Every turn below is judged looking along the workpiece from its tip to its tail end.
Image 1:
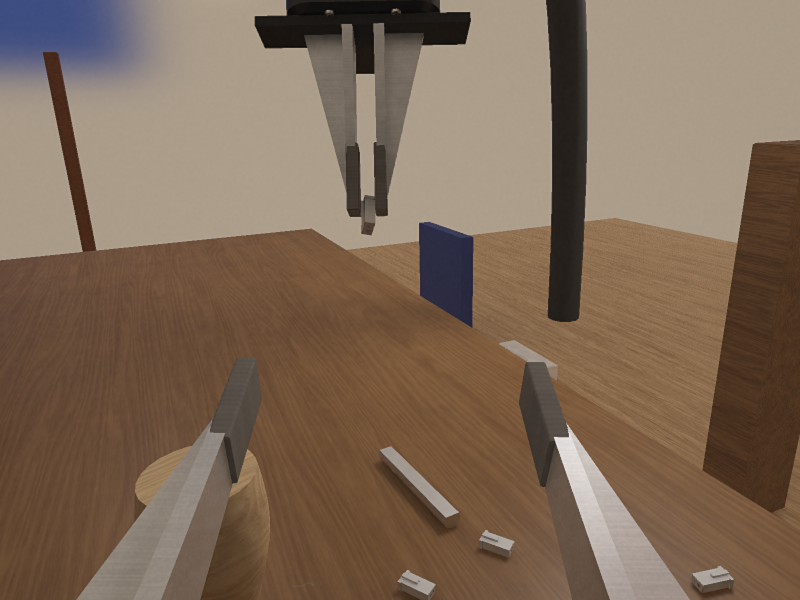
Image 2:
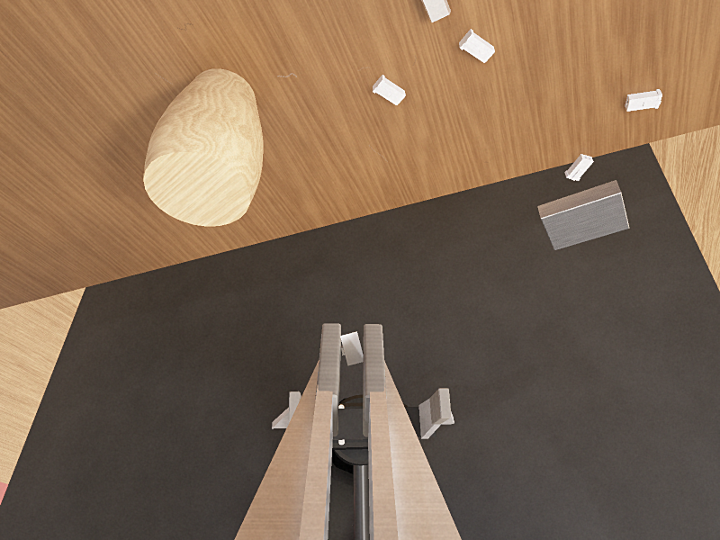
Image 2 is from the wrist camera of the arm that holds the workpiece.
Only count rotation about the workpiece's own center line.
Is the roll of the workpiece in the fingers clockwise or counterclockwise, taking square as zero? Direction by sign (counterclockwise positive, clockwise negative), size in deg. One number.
-15

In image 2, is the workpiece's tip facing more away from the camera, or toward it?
Away

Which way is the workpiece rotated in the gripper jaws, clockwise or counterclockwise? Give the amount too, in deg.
15° clockwise
